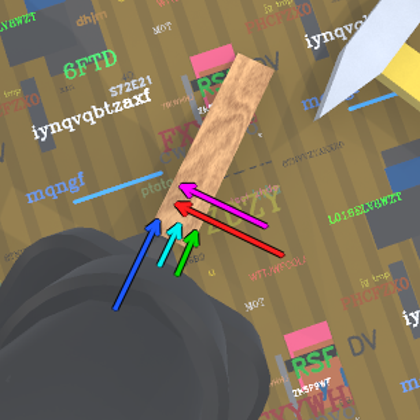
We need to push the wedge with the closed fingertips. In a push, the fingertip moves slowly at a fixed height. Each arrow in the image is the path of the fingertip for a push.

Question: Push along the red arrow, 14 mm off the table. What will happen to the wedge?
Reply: It slides, and turns clockwise by about 25° (seen from above).
